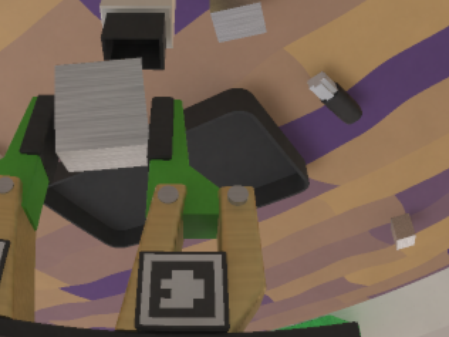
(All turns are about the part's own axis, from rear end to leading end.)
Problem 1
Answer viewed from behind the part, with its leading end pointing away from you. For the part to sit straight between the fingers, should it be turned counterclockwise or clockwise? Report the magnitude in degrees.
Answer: counterclockwise, 3.3°
